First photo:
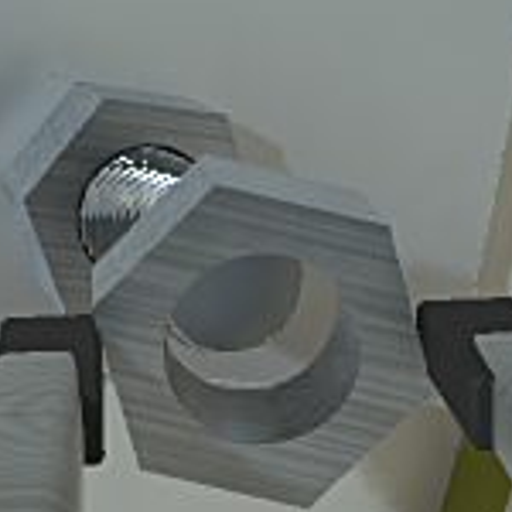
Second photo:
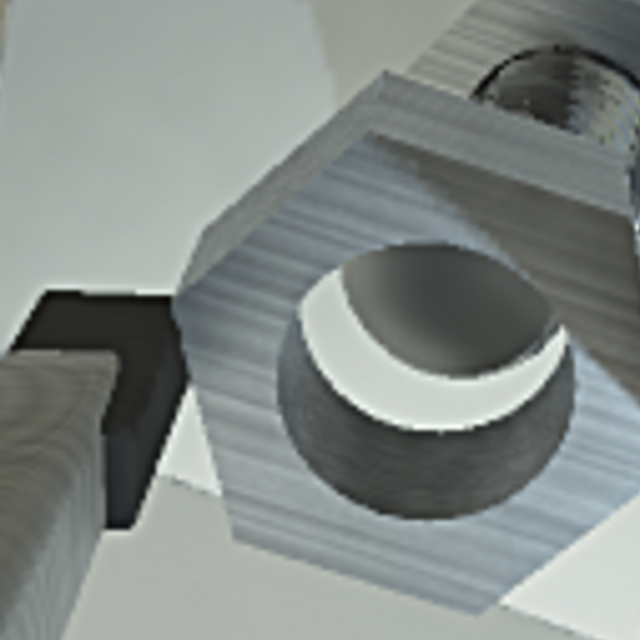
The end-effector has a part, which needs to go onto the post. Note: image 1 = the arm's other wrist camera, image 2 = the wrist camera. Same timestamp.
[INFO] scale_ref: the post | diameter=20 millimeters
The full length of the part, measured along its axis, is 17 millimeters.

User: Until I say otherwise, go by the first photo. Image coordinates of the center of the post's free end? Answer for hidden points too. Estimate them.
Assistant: [233, 280]
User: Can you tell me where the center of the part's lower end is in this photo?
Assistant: [246, 303]
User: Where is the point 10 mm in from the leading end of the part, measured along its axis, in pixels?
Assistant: [255, 329]
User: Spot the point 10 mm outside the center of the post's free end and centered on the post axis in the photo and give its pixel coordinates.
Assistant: [263, 302]
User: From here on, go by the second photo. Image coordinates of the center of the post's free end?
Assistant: [449, 269]
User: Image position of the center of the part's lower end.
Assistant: [435, 305]
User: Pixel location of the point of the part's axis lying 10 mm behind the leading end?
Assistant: [429, 350]
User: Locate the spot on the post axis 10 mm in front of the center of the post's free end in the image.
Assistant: [410, 306]
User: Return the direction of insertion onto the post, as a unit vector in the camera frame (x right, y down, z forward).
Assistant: [0.32, -0.40, 0.86]
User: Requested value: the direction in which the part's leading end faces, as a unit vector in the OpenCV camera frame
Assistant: [0.06, -0.44, 0.90]
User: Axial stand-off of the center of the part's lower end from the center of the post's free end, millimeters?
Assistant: 9.3 mm
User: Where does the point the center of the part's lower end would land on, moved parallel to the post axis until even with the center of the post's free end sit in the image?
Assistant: [470, 270]
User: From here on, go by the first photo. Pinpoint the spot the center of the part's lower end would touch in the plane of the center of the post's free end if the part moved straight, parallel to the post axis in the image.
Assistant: [219, 283]
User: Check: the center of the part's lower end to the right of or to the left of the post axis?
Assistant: left
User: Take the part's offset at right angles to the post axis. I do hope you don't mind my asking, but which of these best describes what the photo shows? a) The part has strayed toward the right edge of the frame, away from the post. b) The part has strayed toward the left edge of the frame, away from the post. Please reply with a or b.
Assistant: b
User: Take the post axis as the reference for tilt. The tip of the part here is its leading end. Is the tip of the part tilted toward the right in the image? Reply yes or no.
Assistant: yes
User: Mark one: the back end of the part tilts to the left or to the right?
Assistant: left
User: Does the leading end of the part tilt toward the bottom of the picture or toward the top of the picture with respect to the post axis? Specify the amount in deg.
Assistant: 0°
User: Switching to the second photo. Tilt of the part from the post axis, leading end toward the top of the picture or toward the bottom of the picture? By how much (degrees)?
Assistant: 1° up
